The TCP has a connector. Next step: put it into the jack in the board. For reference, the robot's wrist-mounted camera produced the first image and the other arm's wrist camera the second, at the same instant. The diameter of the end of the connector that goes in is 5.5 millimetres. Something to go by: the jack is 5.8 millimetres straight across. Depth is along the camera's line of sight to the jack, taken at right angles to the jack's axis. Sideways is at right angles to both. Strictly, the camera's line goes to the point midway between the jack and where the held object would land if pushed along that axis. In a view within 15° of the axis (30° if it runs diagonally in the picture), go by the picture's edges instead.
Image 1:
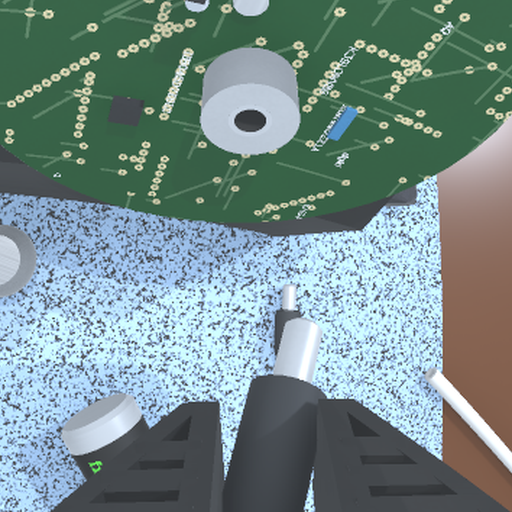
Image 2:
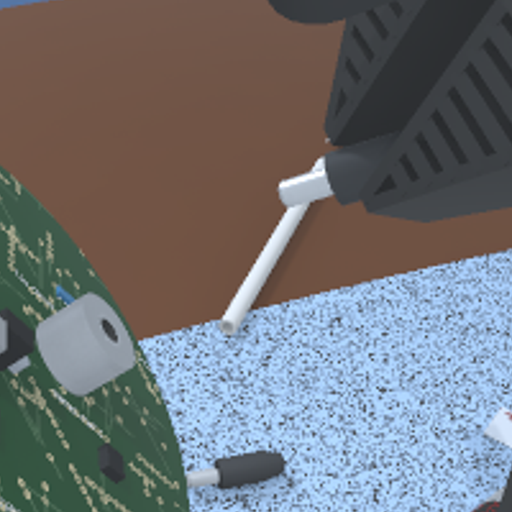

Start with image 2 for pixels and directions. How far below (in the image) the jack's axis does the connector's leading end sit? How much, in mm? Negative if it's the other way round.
-5.7
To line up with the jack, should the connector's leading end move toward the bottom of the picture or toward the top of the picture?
Down
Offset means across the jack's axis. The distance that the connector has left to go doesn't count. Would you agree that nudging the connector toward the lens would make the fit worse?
No
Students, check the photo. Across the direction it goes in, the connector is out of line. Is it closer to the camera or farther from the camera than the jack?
Farther
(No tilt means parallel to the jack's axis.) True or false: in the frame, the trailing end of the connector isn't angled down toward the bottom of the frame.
False
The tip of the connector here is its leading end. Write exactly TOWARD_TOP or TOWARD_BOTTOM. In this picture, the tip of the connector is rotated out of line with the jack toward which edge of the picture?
TOWARD_TOP
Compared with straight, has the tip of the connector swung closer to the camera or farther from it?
farther
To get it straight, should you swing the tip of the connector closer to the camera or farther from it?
closer
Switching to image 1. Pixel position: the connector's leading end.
(304, 324)
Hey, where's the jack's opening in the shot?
(250, 120)
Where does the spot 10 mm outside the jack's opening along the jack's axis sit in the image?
(250, 157)
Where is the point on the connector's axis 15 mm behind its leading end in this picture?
(282, 419)
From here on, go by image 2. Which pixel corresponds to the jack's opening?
(109, 330)
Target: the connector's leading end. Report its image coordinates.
(282, 195)
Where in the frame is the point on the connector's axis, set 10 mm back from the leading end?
(329, 180)
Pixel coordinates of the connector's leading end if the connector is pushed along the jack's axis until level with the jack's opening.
(101, 302)
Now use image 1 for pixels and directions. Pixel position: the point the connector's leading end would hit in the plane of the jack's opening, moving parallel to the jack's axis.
(291, 123)
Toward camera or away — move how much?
1.1 mm toward the camera.
